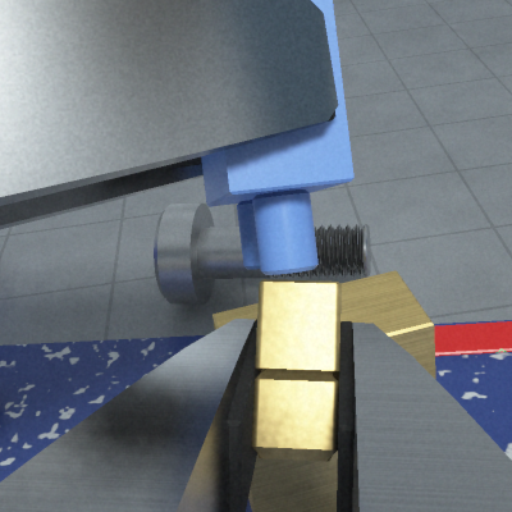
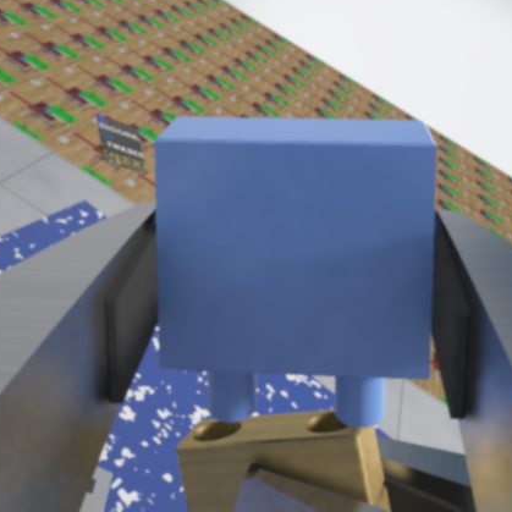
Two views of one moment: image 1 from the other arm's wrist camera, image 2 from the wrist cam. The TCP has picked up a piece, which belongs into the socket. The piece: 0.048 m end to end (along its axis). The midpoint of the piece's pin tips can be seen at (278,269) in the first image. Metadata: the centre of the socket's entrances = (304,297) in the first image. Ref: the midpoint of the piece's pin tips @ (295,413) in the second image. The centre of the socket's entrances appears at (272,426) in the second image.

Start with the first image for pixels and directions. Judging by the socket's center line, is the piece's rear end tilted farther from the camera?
no
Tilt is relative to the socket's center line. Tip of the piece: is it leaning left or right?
Right.
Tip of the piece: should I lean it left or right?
Left.
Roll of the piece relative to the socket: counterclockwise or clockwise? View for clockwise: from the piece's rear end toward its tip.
counterclockwise
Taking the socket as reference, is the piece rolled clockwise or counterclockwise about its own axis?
counterclockwise
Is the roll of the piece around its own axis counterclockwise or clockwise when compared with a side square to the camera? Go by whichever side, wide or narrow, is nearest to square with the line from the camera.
counterclockwise
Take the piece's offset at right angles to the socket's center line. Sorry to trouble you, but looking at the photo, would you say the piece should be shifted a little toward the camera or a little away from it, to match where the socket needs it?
away
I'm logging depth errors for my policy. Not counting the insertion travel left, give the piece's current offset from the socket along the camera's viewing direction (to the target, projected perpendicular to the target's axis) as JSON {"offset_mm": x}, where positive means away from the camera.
{"offset_mm": -6}
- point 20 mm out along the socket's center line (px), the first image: (308,175)
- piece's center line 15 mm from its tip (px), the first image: (267,171)
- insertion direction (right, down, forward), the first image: [-0.04, 0.96, -0.27]
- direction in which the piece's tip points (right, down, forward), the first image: [0.12, 0.99, -0.04]
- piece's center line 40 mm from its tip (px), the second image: (296,180)
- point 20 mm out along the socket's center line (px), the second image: (251,310)
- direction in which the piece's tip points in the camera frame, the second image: [0.00, 0.99, 0.15]
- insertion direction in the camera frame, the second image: [0.19, 0.98, -0.06]
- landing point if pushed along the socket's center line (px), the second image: (299,433)
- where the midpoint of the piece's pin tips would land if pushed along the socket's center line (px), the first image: (277,290)
